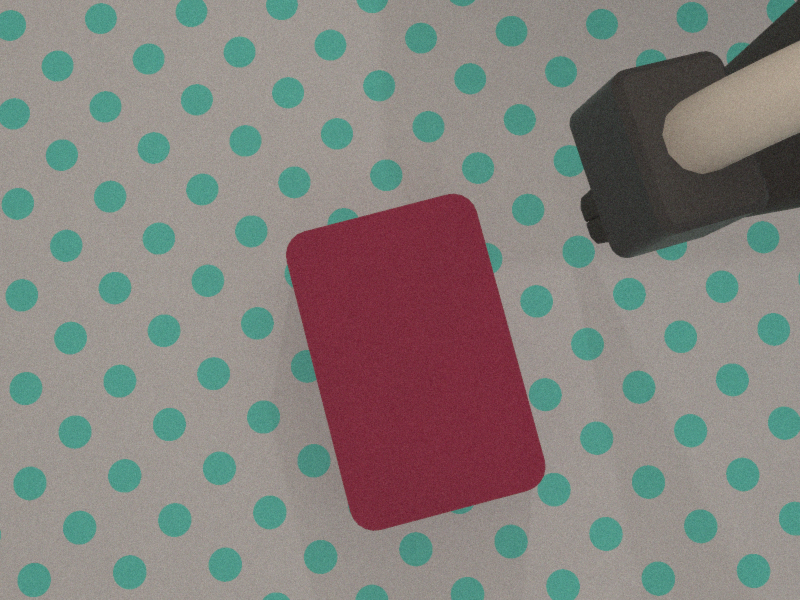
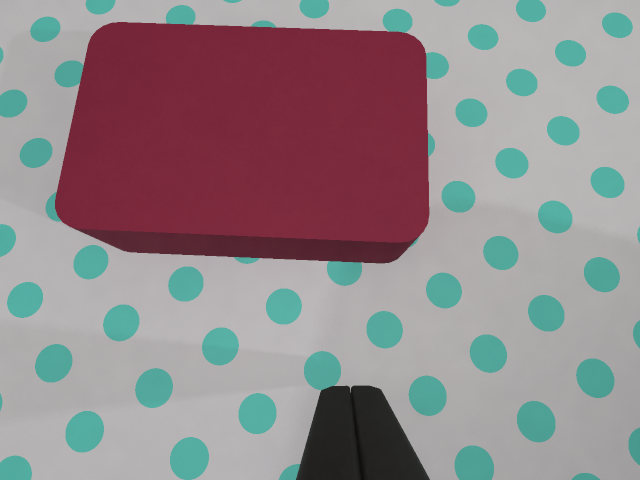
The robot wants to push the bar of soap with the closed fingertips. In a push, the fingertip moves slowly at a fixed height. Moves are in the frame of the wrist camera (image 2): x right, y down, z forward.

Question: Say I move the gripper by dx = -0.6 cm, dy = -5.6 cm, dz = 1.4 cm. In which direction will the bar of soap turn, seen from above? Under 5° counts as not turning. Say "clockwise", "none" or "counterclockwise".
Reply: counterclockwise
